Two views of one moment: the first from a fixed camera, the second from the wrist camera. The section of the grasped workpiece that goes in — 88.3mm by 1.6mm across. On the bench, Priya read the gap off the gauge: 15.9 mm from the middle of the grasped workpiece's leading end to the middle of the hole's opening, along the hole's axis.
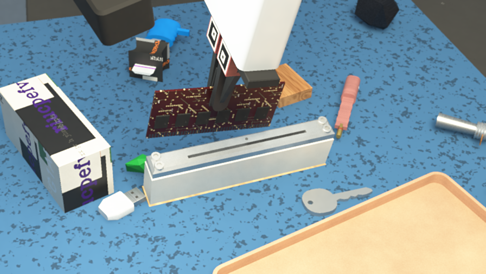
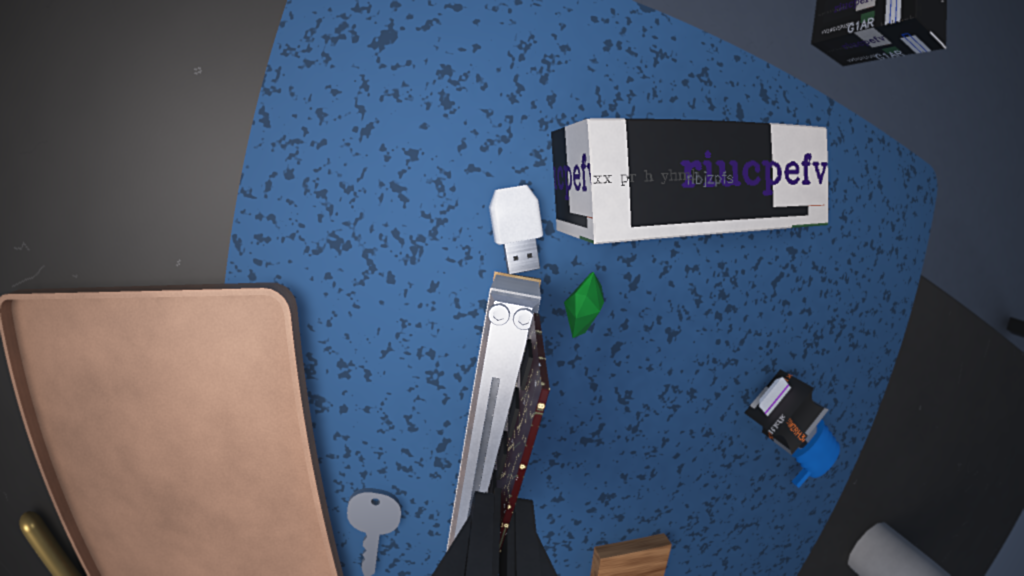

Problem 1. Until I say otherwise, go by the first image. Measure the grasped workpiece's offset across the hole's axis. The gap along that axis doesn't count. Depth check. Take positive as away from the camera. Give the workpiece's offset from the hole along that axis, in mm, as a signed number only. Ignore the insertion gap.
-9.4
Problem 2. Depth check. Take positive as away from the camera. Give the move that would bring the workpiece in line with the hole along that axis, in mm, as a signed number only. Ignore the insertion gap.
+9.4
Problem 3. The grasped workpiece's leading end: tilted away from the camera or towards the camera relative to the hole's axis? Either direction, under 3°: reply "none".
Towards
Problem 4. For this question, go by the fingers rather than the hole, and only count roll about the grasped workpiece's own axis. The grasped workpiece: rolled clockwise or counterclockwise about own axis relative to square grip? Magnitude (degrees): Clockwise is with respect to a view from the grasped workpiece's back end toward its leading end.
Clockwise, 1°
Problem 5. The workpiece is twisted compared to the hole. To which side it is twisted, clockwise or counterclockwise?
Clockwise
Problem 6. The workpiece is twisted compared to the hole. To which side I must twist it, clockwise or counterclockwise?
Counterclockwise
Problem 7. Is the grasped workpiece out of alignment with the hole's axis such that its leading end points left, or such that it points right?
Left
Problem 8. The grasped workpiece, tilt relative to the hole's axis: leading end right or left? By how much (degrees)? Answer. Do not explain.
Left, 4°
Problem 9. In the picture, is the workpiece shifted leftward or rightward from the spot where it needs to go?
It's shifted leftward.
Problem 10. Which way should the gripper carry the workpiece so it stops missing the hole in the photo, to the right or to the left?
It should carry it to the right.
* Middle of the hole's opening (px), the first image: (248, 143)
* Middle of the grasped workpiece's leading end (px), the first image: (209, 131)
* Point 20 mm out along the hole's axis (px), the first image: (252, 125)
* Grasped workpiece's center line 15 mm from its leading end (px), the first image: (213, 116)
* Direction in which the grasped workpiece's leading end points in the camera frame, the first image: [-0.23, 0.67, 0.70]
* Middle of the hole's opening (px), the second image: (475, 491)
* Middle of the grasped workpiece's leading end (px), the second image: (501, 446)
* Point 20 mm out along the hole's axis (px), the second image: (469, 525)
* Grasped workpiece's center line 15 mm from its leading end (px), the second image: (500, 477)
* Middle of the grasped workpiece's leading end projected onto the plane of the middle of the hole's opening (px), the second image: (504, 423)
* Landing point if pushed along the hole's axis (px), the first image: (207, 146)
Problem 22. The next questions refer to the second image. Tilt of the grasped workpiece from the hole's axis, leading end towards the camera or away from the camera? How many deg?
Towards, 7°
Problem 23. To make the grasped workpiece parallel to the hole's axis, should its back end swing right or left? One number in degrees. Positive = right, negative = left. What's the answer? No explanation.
-3
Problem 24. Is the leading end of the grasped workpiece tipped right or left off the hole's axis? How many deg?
Left, 3°
